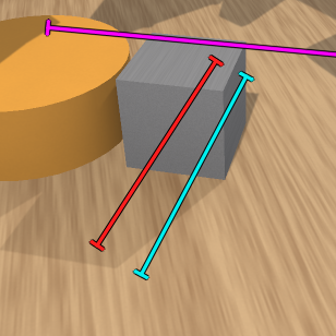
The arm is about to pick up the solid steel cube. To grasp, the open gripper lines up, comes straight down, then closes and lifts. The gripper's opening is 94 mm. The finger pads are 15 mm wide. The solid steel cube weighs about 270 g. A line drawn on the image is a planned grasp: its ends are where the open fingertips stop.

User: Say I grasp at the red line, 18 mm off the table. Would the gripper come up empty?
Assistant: No.
